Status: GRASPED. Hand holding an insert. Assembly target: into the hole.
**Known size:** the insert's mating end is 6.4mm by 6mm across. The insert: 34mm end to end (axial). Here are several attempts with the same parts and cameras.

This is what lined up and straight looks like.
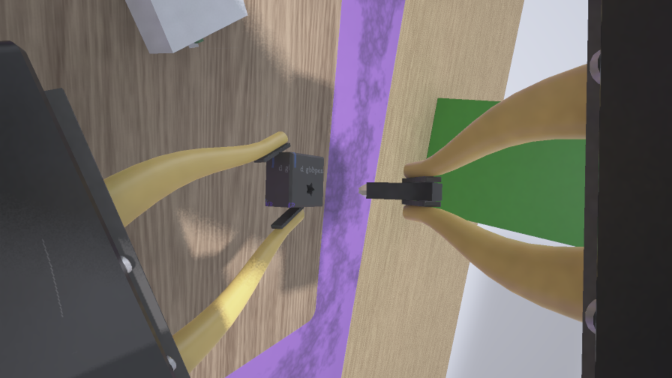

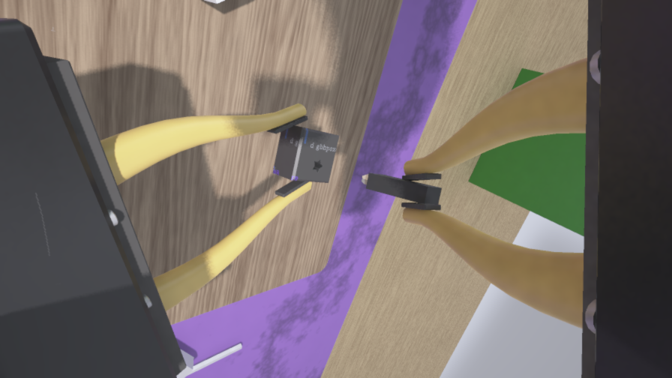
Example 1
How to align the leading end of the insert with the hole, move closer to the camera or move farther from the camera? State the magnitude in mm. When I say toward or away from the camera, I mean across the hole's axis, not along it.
1.2 mm closer

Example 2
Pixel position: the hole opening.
(317, 165)

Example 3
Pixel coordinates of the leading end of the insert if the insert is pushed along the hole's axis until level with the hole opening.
(320, 164)

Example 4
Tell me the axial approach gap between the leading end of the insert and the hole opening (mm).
28.9

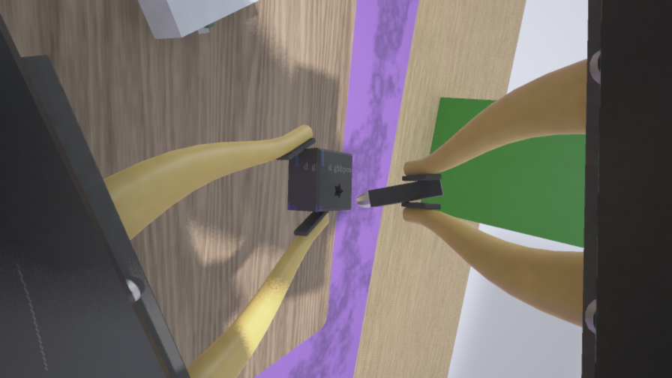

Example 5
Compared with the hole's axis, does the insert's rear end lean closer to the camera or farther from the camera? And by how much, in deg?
17° farther

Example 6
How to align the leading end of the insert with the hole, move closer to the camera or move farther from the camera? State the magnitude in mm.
3.7 mm closer

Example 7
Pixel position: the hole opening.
(338, 190)

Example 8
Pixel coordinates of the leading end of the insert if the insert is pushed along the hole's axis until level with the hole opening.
(343, 201)

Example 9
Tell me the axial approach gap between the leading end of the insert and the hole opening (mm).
7.5

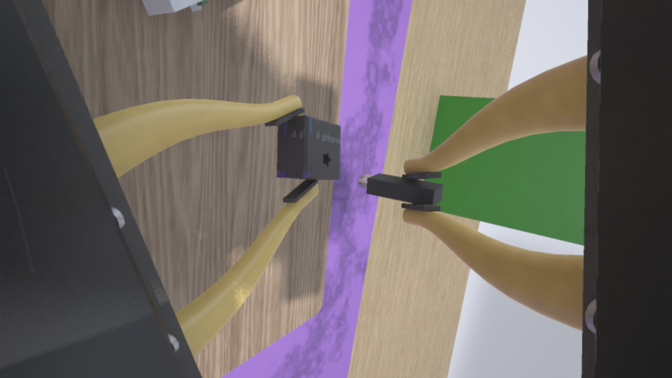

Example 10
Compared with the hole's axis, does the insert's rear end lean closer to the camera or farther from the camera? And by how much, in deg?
3° farther

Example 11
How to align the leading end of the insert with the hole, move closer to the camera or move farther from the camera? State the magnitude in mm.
7.6 mm closer

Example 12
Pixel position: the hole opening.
(326, 159)

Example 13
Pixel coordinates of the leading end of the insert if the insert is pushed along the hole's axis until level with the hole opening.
(336, 180)

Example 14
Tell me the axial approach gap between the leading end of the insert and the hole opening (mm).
12.2

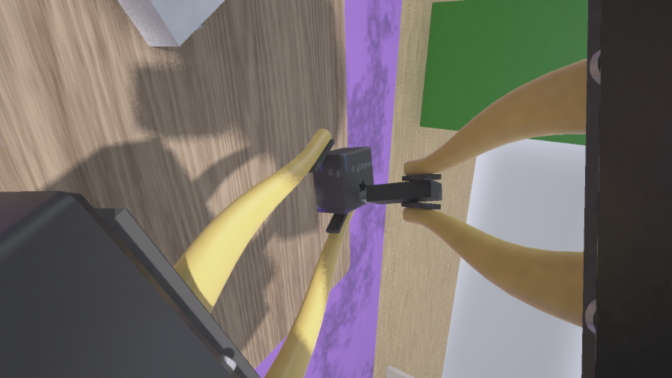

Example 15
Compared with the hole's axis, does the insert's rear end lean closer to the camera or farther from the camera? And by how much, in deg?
1° closer

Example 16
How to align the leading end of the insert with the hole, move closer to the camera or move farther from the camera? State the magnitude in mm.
2.2 mm farther

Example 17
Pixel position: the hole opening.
(362, 187)

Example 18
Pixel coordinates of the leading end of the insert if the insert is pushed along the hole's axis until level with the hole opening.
(359, 196)

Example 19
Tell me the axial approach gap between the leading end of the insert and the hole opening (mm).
0.3

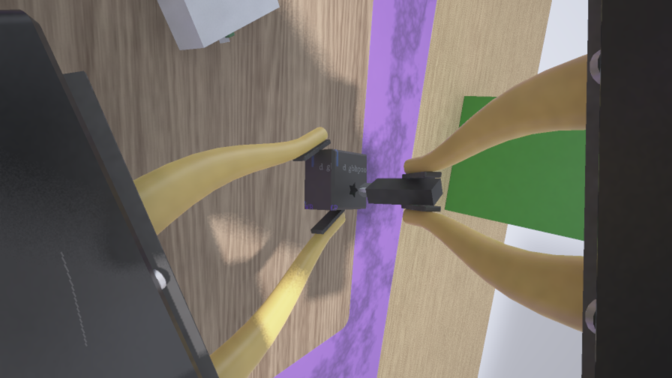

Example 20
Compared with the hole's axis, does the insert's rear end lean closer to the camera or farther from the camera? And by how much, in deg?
4° farther

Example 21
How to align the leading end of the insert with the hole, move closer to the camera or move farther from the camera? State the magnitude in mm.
1.8 mm closer

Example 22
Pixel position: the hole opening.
(353, 190)

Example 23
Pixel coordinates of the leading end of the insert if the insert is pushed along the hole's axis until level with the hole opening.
(355, 190)

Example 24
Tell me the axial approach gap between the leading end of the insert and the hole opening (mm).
2.4
